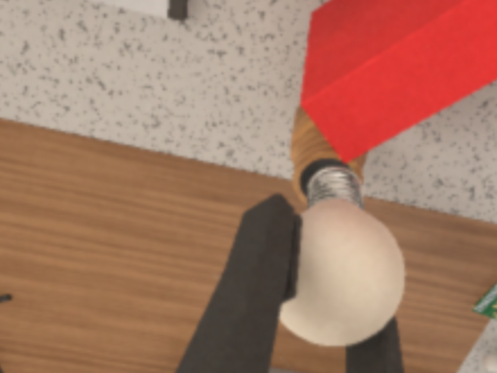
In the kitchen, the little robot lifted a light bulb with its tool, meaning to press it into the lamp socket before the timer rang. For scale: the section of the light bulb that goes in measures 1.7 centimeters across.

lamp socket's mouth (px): (327, 182)
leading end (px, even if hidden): (335, 188)
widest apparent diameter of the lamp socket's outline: 57 px
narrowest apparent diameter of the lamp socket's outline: 48 px
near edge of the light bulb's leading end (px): (336, 167)
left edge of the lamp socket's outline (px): (299, 182)
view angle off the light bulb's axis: 35 degrees
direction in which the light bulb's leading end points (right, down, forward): [0.03, -0.66, 0.75]
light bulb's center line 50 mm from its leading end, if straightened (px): (334, 307)
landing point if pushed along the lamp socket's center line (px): (335, 187)
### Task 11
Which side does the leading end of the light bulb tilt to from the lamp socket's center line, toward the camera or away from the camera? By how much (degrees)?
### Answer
toward, 1 degree
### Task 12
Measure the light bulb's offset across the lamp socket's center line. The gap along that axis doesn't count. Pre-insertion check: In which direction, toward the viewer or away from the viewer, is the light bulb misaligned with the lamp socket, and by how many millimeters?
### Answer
Away from the viewer, 1.8 mm
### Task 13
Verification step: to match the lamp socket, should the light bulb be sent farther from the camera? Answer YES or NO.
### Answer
NO
